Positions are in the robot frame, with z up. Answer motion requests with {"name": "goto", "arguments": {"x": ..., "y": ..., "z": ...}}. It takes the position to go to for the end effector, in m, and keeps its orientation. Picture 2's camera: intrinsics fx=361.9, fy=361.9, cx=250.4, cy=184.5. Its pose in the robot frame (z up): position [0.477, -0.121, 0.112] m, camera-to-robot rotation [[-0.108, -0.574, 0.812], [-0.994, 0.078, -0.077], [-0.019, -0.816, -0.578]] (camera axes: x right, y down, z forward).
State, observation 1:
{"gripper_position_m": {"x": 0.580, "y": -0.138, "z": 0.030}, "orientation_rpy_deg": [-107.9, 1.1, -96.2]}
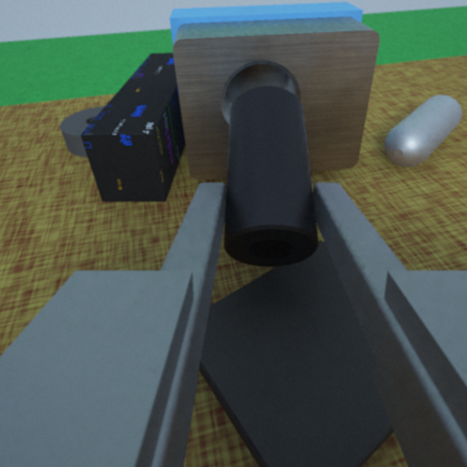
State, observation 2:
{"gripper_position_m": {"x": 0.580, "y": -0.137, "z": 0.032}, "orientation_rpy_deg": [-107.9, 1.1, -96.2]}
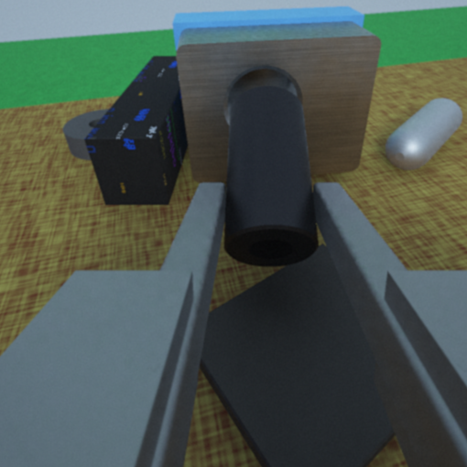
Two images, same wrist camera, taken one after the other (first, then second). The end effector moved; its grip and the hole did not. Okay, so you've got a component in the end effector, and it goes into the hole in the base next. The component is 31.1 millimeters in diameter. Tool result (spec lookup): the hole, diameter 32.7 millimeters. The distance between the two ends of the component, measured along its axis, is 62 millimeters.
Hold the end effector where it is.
{"name": "goto", "arguments": {"x": 0.580, "y": -0.137, "z": 0.032}}
